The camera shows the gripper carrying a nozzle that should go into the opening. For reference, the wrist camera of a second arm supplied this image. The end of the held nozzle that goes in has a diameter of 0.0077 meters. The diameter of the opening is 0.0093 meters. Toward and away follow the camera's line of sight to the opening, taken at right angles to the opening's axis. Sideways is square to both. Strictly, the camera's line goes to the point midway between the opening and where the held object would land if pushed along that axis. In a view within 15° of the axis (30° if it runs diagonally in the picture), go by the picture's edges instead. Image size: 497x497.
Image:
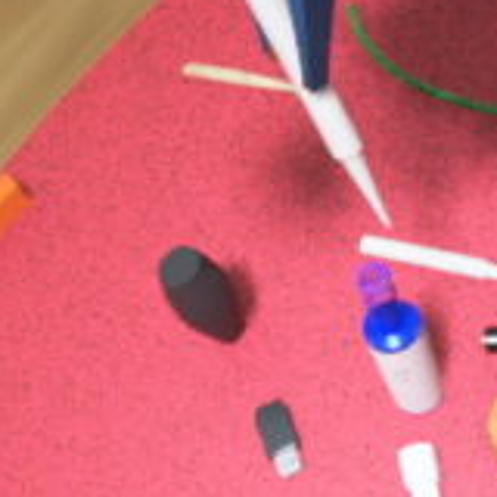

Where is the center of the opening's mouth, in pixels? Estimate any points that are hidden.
(372, 275)
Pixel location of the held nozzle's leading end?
(388, 225)
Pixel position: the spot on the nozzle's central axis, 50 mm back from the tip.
(332, 120)
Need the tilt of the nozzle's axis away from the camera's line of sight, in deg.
53°
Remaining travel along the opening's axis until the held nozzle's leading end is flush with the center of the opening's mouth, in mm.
12.9 mm
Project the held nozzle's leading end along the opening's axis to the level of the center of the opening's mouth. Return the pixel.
(394, 243)
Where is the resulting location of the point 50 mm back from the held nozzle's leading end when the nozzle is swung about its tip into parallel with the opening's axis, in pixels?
(361, 139)
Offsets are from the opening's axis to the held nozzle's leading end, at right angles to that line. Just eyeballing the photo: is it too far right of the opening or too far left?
It's too far right.
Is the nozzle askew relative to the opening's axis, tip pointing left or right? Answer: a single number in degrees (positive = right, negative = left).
8
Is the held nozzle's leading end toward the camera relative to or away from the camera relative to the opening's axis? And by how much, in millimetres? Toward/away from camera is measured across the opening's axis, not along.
Away, 10.3 mm
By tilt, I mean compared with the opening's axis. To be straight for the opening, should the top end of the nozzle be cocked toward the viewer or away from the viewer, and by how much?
Toward the viewer, 18°
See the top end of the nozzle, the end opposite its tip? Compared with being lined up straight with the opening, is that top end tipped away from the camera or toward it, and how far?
Away from the camera, 18 degrees.
